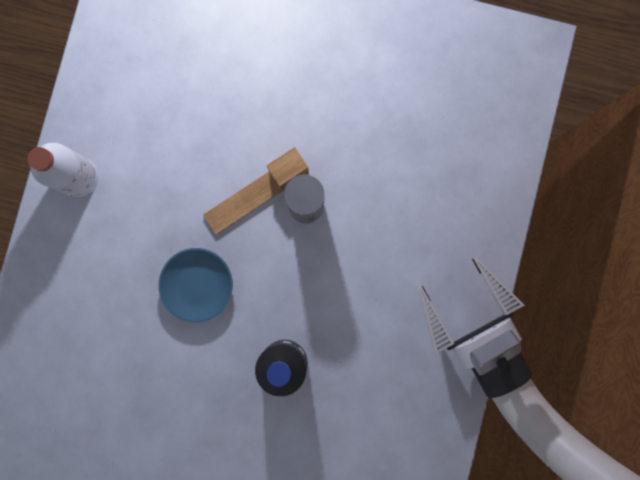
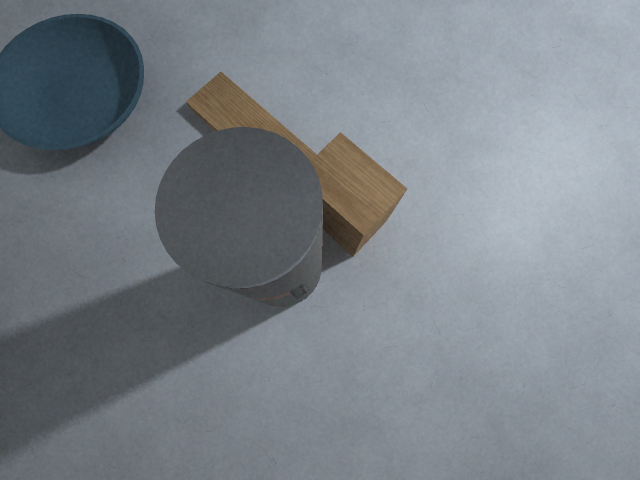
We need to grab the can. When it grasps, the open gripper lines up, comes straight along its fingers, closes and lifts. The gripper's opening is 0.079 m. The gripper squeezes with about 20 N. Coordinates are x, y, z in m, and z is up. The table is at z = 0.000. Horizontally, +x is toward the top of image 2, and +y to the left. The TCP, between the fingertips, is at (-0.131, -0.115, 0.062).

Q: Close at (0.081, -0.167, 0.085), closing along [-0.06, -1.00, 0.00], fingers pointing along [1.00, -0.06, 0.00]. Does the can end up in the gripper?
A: Yes.
